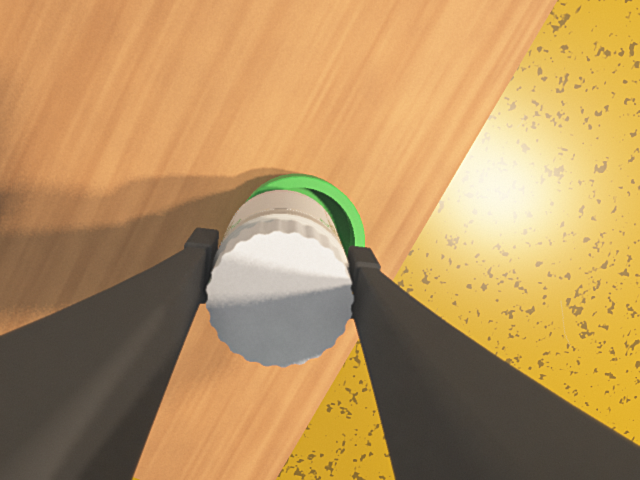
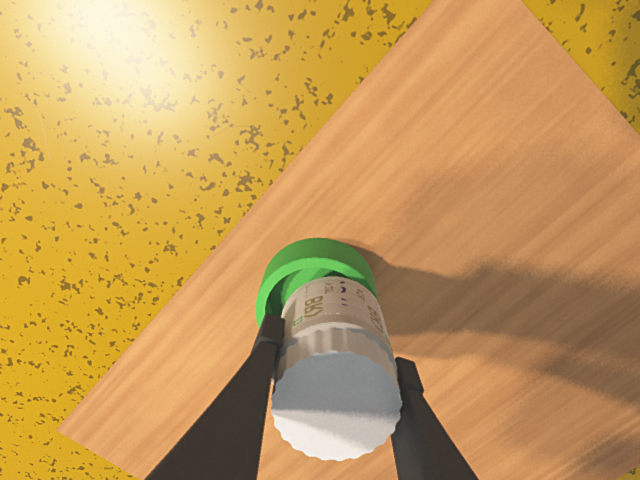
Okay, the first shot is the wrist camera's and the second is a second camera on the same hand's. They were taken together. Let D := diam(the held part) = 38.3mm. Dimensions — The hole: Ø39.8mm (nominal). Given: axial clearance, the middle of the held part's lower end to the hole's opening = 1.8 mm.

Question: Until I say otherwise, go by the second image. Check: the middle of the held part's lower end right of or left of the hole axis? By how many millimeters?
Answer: 5.8 mm right
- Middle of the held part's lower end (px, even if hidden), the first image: (282, 243)
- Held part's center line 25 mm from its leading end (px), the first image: (281, 267)
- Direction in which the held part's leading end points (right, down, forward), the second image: [0.00, -0.31, 0.95]
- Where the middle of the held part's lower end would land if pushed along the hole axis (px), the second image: (331, 318)
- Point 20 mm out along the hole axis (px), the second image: (314, 345)
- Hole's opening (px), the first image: (299, 243)
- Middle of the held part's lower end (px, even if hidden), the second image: (331, 321)
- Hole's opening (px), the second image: (316, 314)
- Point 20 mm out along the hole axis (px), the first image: (301, 256)

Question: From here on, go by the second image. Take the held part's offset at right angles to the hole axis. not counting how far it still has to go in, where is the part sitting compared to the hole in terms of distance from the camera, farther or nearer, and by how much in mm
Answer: farther, 1.8 mm
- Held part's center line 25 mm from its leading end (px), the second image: (333, 357)

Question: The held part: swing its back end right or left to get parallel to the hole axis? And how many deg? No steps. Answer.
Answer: 2° left

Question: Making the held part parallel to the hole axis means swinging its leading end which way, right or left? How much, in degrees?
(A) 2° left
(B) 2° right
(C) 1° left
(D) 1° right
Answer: B
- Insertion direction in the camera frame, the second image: [0.03, -0.39, 0.92]
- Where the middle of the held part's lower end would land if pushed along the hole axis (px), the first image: (282, 242)

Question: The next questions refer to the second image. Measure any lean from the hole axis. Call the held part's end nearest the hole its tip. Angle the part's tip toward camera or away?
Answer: toward

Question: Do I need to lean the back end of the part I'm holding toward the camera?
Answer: No.

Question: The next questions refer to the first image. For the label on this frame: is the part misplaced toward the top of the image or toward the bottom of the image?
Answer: Top
